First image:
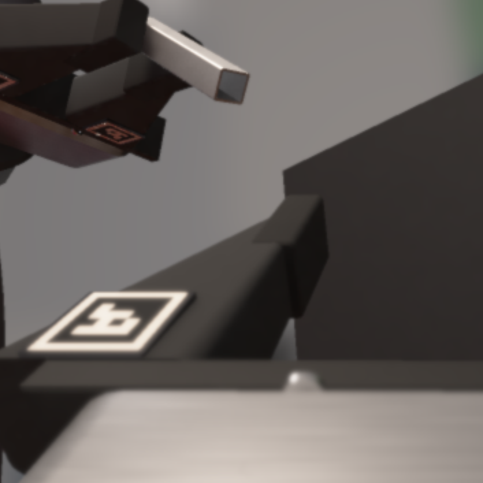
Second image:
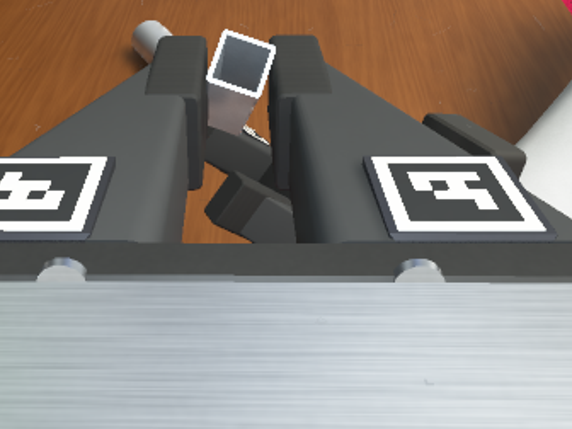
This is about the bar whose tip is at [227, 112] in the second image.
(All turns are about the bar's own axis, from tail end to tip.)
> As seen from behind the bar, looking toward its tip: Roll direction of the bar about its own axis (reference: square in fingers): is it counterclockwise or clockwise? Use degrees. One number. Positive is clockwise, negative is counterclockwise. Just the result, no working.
19

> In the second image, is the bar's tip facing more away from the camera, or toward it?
away

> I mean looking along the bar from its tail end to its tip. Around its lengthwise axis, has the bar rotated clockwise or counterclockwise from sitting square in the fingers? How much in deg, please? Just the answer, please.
19° clockwise

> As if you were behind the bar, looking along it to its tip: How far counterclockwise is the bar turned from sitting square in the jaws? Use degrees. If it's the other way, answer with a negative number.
-19
